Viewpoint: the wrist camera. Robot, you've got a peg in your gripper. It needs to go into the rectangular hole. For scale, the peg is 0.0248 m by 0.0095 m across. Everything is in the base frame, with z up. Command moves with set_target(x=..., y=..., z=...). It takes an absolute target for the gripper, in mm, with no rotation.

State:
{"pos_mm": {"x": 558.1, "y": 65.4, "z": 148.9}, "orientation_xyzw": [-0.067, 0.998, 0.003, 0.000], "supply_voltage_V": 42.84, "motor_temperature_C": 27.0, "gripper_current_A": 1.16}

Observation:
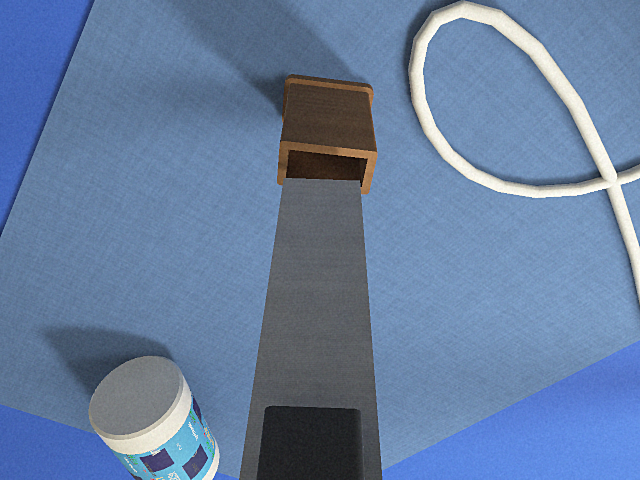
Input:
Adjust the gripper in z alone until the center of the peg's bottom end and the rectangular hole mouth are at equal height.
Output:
set_target(x=558.1, y=65.4, z=139.1)
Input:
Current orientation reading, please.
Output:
[-0.067, 0.998, 0.003, 0.000]
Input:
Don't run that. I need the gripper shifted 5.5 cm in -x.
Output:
set_target(x=503.1, y=65.4, z=148.9)
